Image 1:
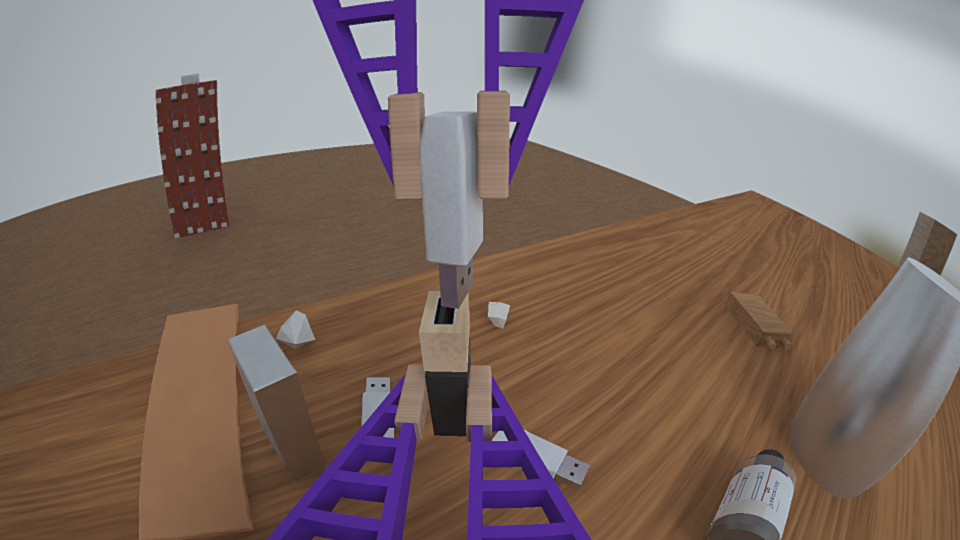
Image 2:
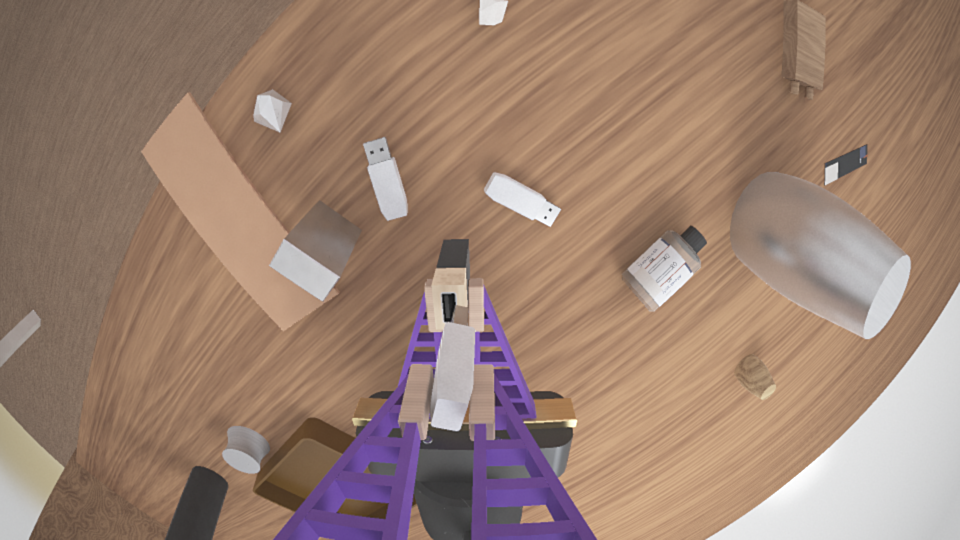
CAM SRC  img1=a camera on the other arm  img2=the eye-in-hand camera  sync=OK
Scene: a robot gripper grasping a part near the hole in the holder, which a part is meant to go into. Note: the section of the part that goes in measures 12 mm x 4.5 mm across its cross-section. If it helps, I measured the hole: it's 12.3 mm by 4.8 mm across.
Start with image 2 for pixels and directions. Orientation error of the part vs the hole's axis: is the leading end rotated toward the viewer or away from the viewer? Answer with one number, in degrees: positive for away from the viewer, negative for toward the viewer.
0

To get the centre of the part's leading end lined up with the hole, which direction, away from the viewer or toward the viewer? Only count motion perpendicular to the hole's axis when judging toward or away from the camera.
Toward

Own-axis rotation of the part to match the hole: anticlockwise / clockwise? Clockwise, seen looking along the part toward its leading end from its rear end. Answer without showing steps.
Anticlockwise

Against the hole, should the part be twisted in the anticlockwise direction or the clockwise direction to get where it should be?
anticlockwise

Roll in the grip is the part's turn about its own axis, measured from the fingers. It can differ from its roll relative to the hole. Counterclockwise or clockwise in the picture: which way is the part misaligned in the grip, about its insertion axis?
clockwise

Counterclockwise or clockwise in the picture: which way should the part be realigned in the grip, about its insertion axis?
counterclockwise
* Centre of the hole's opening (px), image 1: (445, 310)
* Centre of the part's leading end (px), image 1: (457, 294)
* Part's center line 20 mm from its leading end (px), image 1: (454, 219)
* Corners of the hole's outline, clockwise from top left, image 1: (438, 297), (456, 297), (453, 324), (433, 324)
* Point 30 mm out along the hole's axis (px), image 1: (438, 199)
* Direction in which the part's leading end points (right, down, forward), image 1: [0.00, 0.88, 0.48]
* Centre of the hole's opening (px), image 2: (449, 308)
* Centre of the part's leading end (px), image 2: (458, 319)
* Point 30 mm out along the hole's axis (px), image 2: (441, 363)
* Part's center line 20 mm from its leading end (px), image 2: (454, 357)
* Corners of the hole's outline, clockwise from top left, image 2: (441, 293), (455, 293), (457, 322), (443, 322)
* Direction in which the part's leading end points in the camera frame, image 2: [0.00, -0.45, 0.89]
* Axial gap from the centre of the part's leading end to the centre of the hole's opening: 5.6 mm
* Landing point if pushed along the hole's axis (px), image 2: (459, 311)
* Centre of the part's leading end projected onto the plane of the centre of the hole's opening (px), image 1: (458, 313)

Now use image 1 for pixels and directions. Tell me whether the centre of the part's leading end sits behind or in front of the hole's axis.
In front

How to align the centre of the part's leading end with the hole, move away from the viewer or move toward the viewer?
Away
